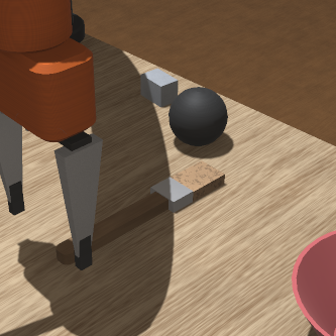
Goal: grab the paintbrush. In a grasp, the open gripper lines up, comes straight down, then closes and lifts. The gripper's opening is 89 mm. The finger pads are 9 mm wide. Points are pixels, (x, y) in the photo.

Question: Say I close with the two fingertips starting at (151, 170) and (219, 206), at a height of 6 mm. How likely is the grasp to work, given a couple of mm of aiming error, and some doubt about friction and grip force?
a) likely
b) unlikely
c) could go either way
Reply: a
